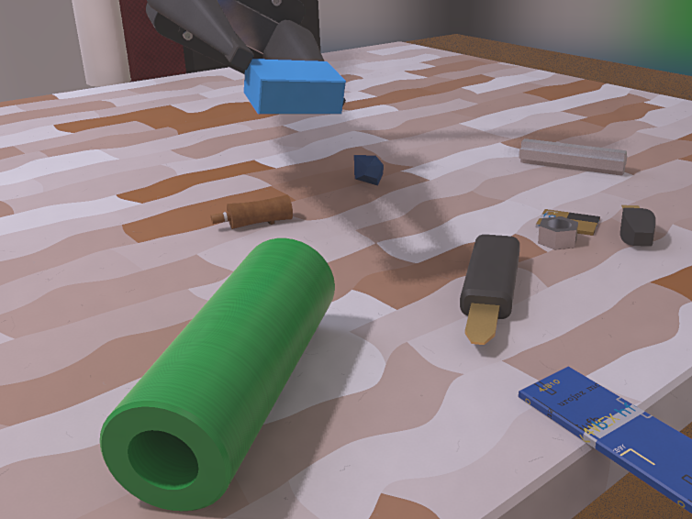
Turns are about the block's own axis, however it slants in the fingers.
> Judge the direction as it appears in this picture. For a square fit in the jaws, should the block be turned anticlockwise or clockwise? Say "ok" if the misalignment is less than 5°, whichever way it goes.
Clockwise

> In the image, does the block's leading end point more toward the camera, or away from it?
Toward
